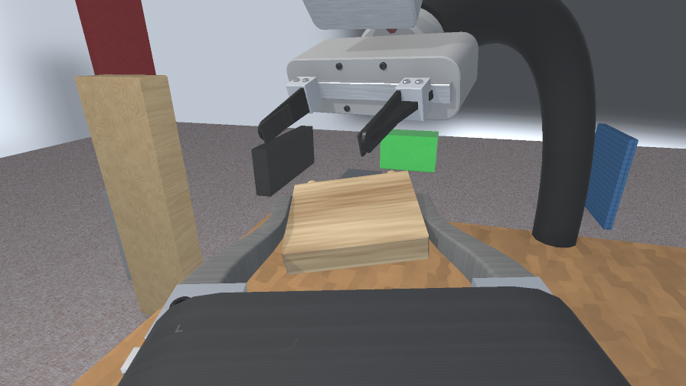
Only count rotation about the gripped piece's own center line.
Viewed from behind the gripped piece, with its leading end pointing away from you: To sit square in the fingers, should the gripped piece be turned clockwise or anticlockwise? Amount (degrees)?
7° clockwise
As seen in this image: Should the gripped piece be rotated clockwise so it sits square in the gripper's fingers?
Yes
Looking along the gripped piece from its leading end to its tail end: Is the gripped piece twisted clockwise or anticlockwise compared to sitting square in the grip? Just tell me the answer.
Clockwise
